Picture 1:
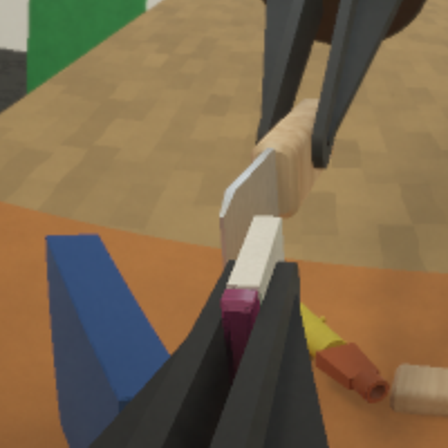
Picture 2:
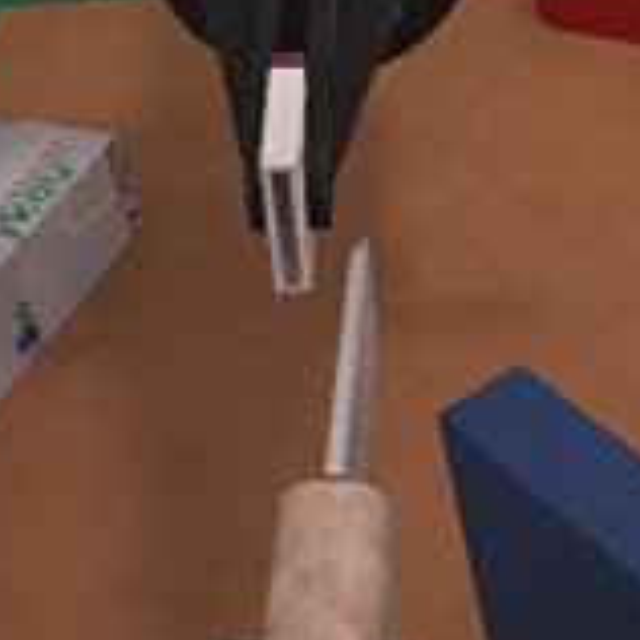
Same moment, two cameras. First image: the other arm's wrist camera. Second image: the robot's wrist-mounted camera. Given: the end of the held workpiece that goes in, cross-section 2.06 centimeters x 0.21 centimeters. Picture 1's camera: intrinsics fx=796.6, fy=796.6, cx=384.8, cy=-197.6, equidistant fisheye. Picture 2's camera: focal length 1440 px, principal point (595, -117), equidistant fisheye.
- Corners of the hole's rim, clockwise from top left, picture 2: (269, 172), (289, 171), (303, 286), (284, 286)
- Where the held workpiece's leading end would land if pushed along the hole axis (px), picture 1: (213, 267)
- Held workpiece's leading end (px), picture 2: (367, 273)
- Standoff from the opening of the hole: 11.2 mm
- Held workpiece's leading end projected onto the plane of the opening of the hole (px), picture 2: (366, 229)
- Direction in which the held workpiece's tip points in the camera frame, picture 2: [-0.06, -0.44, 0.90]
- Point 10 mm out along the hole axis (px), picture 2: (284, 269)
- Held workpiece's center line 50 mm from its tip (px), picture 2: (340, 545)
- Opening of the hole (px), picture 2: (286, 230)
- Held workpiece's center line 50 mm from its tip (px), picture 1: (275, 180)

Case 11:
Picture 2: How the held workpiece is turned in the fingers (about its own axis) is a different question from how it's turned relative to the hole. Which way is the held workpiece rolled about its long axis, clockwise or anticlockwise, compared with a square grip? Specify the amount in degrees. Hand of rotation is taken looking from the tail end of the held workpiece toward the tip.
Clockwise, 2°
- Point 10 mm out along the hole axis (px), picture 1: (277, 246)

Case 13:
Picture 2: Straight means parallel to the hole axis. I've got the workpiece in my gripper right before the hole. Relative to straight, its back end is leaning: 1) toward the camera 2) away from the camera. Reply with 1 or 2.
2

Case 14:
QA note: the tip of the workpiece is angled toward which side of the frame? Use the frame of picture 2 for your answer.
Right

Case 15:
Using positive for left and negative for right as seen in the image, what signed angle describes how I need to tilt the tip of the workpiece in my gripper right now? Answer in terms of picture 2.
5°
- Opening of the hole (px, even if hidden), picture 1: (271, 267)

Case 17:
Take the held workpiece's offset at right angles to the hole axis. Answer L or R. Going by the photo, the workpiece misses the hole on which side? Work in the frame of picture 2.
R
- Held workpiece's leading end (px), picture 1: (223, 244)
